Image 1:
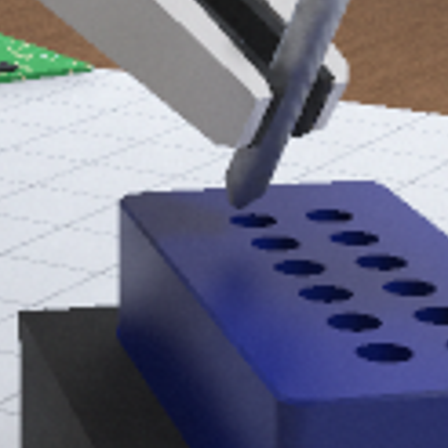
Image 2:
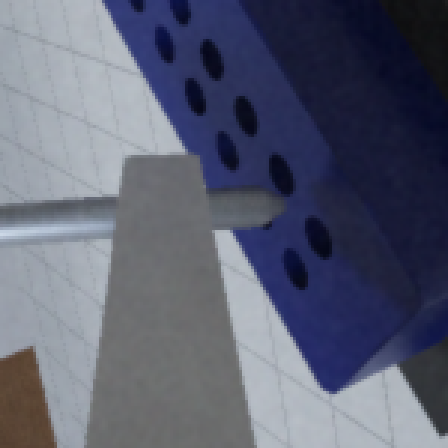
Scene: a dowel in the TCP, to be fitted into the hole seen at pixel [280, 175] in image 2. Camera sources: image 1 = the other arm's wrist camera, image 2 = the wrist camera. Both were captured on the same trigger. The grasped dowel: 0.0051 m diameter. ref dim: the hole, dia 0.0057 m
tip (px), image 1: (236, 203)
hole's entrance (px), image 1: (275, 243)
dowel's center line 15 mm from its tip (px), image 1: (281, 98)
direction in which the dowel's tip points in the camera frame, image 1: [-0.32, 0.79, 0.53]
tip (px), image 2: (284, 203)
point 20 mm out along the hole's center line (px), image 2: (140, 229)
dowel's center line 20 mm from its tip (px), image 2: (117, 216)
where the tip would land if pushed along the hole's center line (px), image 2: (307, 194)
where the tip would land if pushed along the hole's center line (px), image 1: (236, 233)
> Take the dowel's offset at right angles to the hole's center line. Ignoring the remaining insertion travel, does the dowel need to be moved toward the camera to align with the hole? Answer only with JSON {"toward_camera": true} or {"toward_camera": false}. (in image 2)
{"toward_camera": false}
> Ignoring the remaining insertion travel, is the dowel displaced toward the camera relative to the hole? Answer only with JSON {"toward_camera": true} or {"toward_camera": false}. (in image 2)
{"toward_camera": true}
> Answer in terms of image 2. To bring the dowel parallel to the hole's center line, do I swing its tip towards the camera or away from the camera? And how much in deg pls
20° away
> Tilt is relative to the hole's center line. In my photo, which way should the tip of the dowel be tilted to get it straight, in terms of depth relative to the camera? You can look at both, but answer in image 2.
Away from the camera
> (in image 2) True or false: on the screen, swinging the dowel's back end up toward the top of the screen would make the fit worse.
True
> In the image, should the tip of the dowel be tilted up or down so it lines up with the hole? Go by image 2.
up
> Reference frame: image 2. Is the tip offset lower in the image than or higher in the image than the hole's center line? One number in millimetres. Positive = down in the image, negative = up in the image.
3
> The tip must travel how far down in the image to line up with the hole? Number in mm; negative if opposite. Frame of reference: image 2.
-3
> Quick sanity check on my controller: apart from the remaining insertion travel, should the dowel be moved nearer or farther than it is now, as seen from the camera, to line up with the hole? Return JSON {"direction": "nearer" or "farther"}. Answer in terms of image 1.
{"direction": "nearer"}
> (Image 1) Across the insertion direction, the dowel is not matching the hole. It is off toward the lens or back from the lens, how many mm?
Back from the lens, 4 mm.
